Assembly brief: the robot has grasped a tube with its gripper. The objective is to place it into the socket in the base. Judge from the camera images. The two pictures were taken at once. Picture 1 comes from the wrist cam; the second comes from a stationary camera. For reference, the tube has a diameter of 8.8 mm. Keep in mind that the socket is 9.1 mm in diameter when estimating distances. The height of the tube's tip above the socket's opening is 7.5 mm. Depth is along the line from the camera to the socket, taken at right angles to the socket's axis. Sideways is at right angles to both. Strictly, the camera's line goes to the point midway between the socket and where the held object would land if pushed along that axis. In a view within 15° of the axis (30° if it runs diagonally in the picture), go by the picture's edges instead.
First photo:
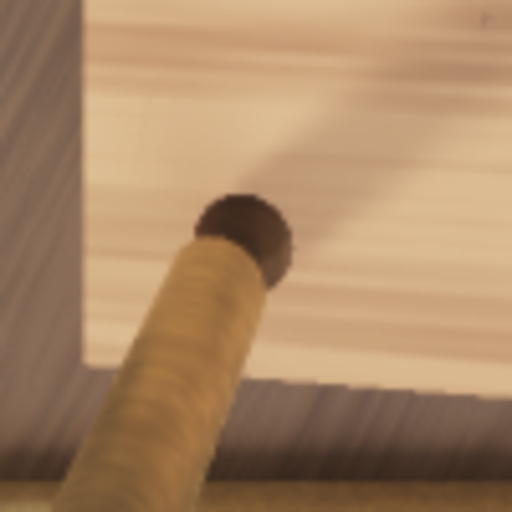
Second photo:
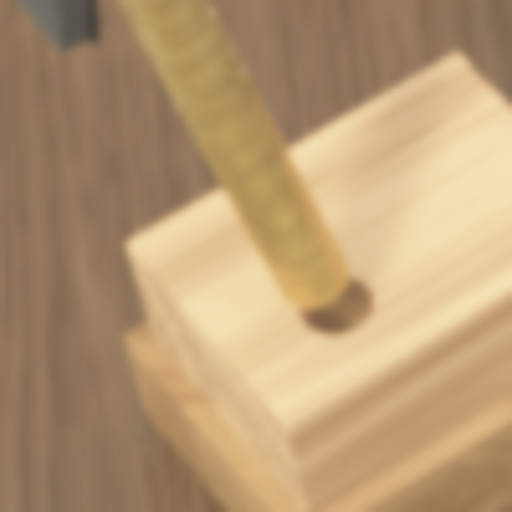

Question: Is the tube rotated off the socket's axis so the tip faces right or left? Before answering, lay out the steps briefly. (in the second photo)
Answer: Tip at (314, 278)
50 mm back along its center line: (186, 42)
If it were straight, that would be at (251, 24)
The difference has a component of 67.3 px left
At about 9.08 px/mm, that's 67.3 / 9.08 = 7.4 mm
Its rear end leans asin(7.4 / 50) = 9° that way, so its tip points right
Answer: Right
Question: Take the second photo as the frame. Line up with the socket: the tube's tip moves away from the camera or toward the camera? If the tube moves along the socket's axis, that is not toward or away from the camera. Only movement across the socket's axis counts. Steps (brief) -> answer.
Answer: The second photo: tip at (314, 278), socket at (337, 305)
The first photo: tip at (216, 290), socket at (243, 244)
Let g be the gap along the axis, d the offset away from the second photo's camera, and s the offset to the right in the second photo
s ≈ -1.8 mm
In the second photo it looks 3.9 mm out along the axis: 0.6 g + 0.8 d = 3.9
In the first photo it looks 3.8 mm out along the axis: 0.47 g - 0.85 d + 0.24 s = 3.8
Solving: g = 7.6 mm, d = -0.8 mm
Answer: Away
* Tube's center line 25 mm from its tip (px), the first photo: (144, 460)
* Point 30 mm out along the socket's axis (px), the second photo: (301, 160)
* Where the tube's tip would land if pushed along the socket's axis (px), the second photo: (323, 313)
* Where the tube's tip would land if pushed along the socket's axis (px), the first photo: (222, 243)
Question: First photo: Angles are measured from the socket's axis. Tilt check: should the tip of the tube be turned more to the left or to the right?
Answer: left
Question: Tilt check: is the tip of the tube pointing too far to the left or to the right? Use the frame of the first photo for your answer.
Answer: right
